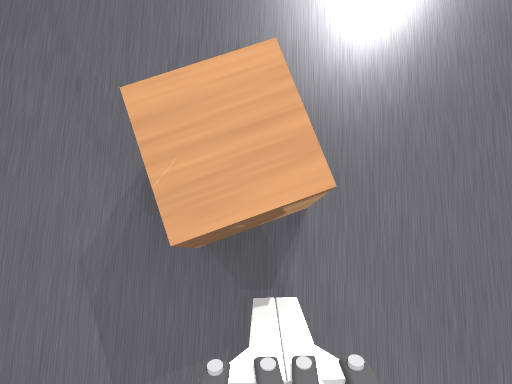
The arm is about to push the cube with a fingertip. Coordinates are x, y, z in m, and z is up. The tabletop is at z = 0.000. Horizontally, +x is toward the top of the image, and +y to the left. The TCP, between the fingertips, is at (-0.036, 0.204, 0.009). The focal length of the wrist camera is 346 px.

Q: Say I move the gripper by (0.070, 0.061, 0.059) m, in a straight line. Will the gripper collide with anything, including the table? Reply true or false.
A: true

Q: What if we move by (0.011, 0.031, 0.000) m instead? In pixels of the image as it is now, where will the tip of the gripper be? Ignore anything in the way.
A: (195, 280)

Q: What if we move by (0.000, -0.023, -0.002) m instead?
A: (331, 308)

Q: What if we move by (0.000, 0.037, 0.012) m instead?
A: (174, 315)
